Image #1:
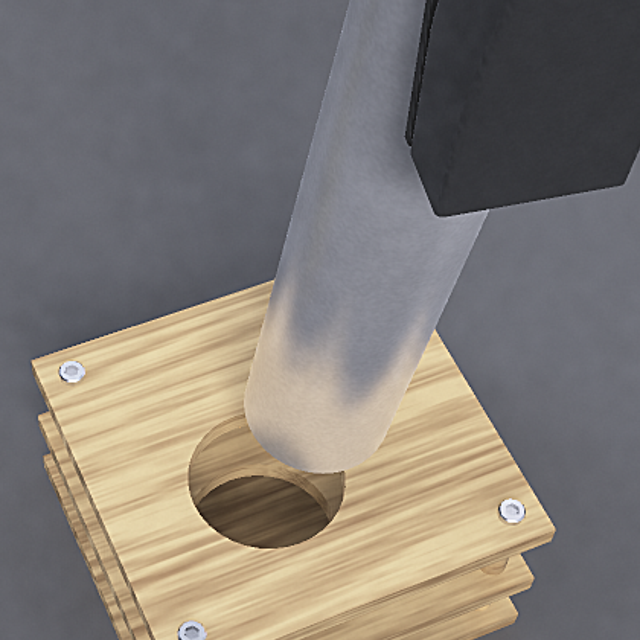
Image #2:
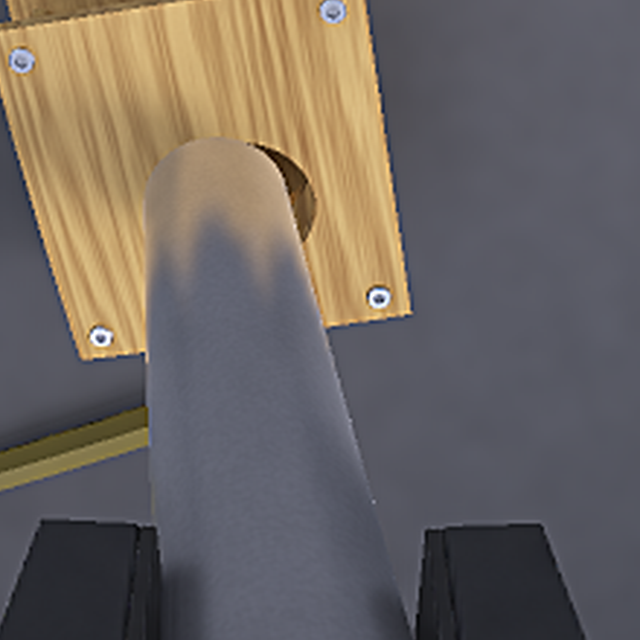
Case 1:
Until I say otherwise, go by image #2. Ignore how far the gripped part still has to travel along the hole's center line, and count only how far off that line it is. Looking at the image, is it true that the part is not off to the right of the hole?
Yes
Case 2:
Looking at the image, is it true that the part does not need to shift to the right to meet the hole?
No
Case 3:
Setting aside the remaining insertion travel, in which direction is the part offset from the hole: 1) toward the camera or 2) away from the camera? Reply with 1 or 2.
1
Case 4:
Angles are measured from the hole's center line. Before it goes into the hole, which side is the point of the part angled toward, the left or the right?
It's angled toward the left.
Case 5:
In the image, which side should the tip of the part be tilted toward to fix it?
Right
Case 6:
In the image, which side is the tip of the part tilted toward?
Left
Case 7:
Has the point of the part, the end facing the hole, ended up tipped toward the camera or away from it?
Away from it
